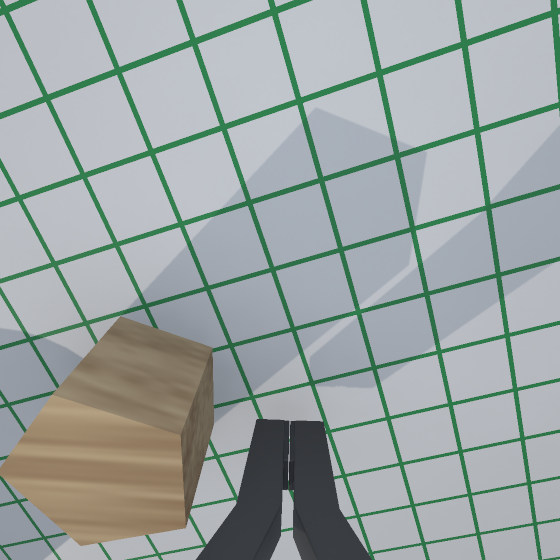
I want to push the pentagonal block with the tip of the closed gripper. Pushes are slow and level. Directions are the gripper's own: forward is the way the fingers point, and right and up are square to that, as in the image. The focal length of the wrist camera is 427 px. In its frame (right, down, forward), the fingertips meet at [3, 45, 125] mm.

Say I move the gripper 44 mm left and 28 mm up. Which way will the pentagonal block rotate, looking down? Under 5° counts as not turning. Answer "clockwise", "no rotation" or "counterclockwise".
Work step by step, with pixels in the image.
The push goes from [289, 434] to [131, 348].
In the image, it goes mostly left.
The center of mass is at [129, 424]. Projected to the push's height, it's at [139, 404].
The push's line passes above the center of mass.
Pushing left, above the center of mass, turns it counterclockwise.
Answer: counterclockwise

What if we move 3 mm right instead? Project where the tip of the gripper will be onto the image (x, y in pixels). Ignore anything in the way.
[299, 434]

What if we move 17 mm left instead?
[231, 432]

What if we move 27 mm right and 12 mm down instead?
[376, 468]
